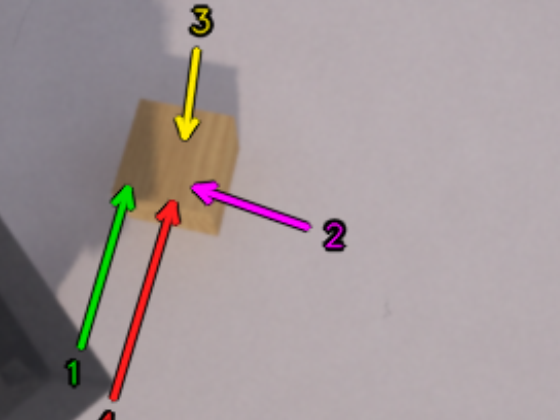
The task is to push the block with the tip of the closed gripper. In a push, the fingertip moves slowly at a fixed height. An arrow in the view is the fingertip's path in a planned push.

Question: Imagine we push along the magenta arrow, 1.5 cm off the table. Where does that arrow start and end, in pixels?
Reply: From (306, 226) to (195, 188)

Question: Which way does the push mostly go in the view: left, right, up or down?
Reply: left

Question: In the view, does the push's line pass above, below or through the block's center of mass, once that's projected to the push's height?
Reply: Below it

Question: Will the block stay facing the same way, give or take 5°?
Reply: No.
